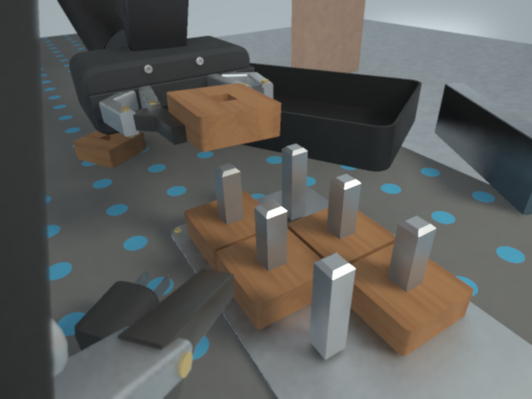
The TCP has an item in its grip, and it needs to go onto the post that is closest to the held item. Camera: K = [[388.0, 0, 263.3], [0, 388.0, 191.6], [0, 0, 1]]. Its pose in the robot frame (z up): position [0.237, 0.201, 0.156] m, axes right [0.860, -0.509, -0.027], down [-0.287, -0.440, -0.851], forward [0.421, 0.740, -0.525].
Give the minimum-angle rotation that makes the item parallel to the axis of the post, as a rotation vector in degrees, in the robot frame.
[0, -3, 0]
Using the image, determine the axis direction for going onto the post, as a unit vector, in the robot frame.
[0.00, 0.00, -1.00]
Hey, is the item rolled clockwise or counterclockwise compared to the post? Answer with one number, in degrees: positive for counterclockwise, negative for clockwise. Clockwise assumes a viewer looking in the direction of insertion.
0
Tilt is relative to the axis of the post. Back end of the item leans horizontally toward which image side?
Right
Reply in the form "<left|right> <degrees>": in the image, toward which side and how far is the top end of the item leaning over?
right 3
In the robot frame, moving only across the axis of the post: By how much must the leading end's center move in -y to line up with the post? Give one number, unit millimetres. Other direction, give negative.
-0.1
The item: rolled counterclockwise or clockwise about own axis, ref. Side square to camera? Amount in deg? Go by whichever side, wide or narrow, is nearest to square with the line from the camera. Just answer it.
Counterclockwise, 25 degrees
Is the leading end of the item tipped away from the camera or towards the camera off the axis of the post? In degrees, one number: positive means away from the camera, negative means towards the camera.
-1
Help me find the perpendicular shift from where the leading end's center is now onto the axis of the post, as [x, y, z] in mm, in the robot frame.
[0.0, 0.1, 0.0]
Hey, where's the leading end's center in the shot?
(223, 129)
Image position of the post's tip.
(226, 167)
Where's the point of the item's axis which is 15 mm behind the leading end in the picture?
(222, 101)
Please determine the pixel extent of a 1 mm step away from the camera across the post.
0.8
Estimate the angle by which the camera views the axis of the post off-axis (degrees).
62 degrees
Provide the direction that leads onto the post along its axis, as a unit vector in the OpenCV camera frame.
[0.03, 0.85, 0.52]
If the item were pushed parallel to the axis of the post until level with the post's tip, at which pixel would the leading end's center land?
(226, 167)
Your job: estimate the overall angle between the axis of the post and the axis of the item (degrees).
3 degrees
